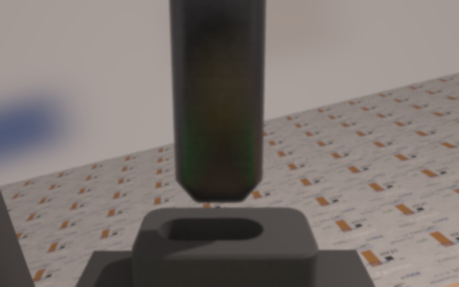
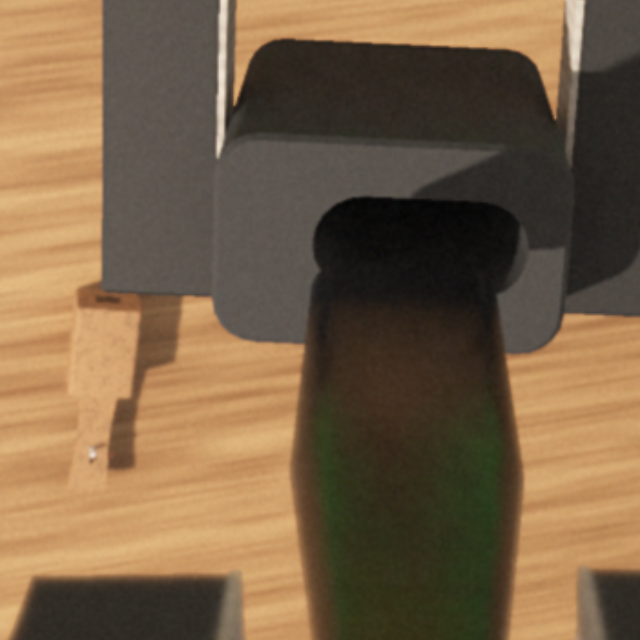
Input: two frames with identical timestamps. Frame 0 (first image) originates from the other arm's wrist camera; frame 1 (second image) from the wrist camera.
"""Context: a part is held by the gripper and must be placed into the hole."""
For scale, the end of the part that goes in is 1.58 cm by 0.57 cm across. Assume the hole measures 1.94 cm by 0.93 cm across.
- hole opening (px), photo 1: [211, 228]
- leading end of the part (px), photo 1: [219, 199]
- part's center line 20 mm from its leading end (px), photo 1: [218, 90]
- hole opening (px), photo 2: [420, 248]
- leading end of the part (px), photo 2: [403, 278]
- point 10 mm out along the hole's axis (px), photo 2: [422, 289]
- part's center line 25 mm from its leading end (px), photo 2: [405, 406]
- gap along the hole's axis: 5 mm
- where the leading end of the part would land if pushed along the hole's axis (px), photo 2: [403, 256]
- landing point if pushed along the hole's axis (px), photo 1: [219, 226]
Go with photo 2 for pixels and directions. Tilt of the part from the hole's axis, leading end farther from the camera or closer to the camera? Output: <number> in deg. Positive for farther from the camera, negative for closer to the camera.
0
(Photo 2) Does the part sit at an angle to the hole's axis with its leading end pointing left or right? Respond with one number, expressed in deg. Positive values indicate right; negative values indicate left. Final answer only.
0
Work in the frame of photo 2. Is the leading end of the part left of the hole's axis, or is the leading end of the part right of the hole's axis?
left
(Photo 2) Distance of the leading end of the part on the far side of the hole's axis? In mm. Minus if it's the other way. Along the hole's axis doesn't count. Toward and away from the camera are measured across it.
1
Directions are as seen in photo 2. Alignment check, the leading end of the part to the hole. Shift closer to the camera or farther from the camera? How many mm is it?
1 mm closer
